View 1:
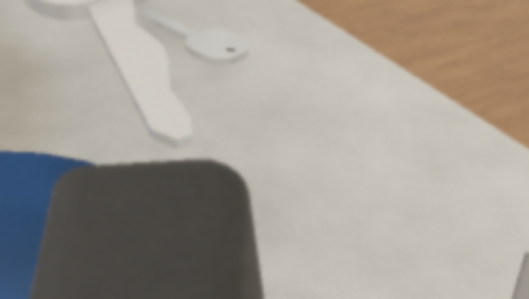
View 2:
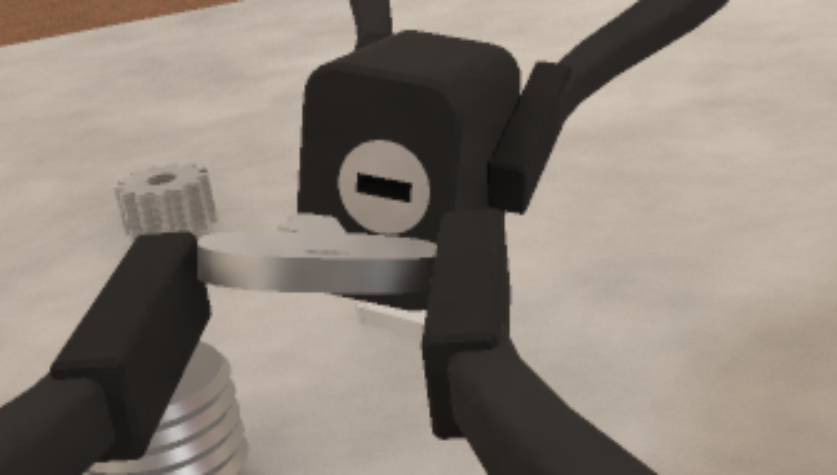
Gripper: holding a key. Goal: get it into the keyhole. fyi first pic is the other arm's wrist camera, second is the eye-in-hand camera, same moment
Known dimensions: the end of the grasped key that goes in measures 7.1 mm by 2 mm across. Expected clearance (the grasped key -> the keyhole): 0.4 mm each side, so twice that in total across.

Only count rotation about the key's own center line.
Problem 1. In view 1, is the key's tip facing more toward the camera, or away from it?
Toward

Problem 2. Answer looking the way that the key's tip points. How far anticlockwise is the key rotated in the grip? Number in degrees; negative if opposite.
-7.2
